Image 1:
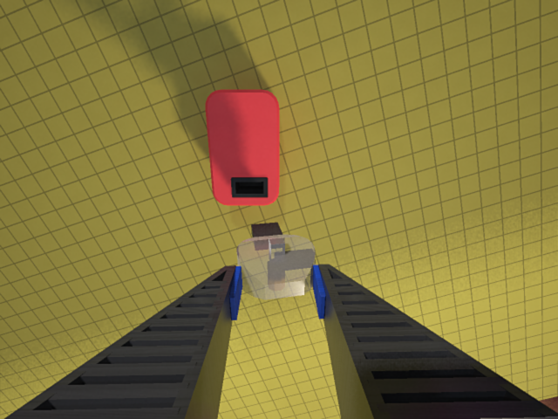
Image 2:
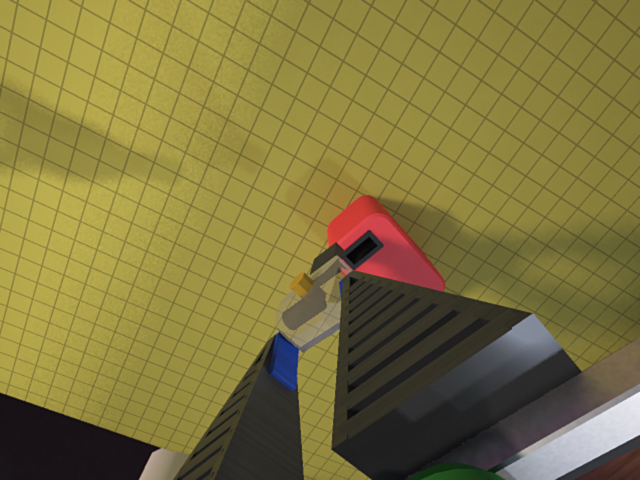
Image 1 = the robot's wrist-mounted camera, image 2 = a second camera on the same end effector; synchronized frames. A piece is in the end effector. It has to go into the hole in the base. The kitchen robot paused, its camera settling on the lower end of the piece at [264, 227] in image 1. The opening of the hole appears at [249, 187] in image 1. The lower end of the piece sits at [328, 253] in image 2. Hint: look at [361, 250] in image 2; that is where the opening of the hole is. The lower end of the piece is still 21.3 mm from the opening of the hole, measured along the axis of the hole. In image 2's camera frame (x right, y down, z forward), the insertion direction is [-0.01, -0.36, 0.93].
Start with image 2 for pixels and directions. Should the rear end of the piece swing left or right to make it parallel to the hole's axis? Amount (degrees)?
Right, 9 degrees
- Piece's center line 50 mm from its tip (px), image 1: [279, 271]
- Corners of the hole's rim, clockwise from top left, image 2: [345, 256], [369, 236], [378, 245], [354, 265]
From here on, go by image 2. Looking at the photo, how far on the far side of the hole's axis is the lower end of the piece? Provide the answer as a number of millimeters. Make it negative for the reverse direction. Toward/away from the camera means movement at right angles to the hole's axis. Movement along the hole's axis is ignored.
-11.9
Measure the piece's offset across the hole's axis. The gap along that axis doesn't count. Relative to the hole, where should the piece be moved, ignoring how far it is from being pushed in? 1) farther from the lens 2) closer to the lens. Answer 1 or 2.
1
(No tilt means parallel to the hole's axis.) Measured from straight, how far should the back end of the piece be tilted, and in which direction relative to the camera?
4°, toward the camera
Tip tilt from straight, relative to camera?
4° toward the camera.
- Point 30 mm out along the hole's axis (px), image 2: [368, 272]
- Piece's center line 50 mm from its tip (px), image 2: [316, 312]
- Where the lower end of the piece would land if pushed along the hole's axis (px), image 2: [327, 239]
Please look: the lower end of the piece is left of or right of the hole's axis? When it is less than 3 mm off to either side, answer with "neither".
Left
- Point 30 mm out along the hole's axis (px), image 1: [245, 202]
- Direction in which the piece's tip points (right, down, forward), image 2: [0.12, -0.45, 0.88]
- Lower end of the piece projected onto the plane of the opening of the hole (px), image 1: [265, 214]
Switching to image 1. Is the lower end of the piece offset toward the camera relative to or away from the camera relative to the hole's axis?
Away
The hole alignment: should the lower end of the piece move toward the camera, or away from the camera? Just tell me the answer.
Toward
